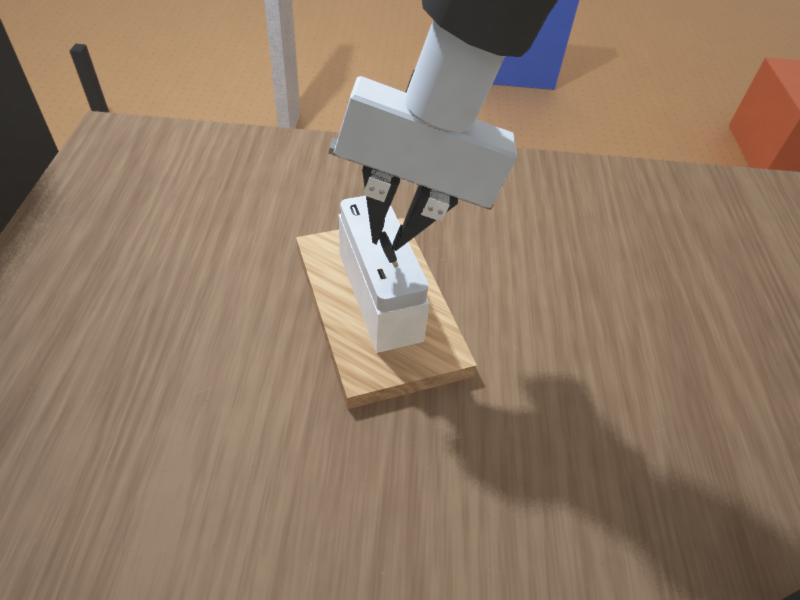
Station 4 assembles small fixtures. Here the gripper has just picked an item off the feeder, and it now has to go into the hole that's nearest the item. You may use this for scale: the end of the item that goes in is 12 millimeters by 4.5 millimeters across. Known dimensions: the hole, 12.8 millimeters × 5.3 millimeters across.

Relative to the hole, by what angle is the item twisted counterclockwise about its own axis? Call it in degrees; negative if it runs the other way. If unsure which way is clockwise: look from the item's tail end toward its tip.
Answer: -5
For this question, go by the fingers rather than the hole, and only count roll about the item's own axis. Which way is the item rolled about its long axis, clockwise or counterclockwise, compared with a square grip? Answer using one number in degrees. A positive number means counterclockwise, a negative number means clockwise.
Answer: 25
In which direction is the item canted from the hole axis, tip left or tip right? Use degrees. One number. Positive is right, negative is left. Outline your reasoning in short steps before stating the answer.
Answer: Tip at (395, 262)
30 mm back along its center line: (385, 242)
If it were straight, that would be at (397, 238)
The difference has a component of 11.4 px left
At about 1.17 px/mm, that's 11.4 / 1.17 = 9.7 mm
Its tail end leans asin(9.7 / 30) = 19° that way, so its tip points right
So: 19
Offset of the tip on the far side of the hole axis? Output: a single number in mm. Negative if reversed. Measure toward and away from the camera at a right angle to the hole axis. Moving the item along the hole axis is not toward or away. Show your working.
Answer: Tip at (395, 262), hole at (381, 273)
Gap along the axis ≈ 7.5 mm
Pushed straight in, it lands at (394, 268)
Its miss has a component of 6.5 px to the far side
Scale that way ≈ 0.81 px/mm
Offset = 6.5 / 0.81 = 8.0 mm
So: 8.0
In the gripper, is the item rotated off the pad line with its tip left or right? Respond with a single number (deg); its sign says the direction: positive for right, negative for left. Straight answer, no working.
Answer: 33
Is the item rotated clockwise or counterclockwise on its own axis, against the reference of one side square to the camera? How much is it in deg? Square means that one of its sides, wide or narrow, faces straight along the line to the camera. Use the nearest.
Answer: clockwise, 7°
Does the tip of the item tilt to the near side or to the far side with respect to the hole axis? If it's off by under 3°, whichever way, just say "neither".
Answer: far side
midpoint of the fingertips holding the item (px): (384, 243)
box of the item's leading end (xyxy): [391, 256, 399, 268]
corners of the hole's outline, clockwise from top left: (376, 269), (382, 268), (386, 278), (380, 279)
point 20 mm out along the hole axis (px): (382, 258)
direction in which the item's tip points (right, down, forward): [0.27, 0.52, 0.81]
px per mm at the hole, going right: 1.1
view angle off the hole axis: 43°
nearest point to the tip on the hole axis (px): (381, 268)
